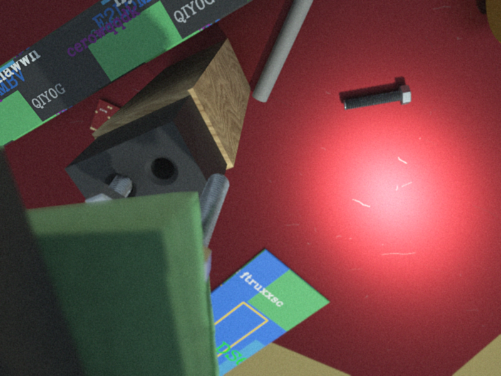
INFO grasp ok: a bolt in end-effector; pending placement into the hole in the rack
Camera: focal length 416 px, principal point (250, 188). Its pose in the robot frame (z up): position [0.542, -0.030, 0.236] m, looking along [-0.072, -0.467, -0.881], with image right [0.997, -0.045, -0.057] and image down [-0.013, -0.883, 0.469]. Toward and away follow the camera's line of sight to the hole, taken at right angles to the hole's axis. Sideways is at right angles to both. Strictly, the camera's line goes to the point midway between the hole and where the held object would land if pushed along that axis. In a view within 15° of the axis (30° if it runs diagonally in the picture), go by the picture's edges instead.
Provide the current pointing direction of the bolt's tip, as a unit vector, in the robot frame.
[0.09, 0.06, -0.99]

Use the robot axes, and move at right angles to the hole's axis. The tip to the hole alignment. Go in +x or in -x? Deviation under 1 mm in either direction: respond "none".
-x

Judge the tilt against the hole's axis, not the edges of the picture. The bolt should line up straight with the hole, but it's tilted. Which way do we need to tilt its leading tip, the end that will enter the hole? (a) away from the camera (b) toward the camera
a

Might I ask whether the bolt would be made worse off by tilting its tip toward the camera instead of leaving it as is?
Yes

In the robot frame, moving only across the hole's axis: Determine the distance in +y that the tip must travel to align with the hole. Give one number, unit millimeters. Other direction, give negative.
2.1

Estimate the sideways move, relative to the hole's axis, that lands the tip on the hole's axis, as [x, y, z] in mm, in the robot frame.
[-16.7, 2.1, 0.0]

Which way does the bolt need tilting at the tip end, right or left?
Left

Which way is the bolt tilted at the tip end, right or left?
Right

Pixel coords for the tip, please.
(218, 182)

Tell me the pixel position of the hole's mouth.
(161, 170)

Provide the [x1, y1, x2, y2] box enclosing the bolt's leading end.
[208, 173, 229, 191]

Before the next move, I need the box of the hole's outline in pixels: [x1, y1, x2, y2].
[149, 159, 173, 181]

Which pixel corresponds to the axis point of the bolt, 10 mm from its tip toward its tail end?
(210, 202)

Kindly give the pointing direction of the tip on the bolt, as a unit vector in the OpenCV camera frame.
[0.14, -0.52, 0.84]

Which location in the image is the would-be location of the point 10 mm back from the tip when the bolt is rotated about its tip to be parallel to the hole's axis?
(213, 200)

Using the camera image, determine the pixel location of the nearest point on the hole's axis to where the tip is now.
(158, 176)

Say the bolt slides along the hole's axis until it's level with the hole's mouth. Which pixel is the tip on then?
(220, 176)
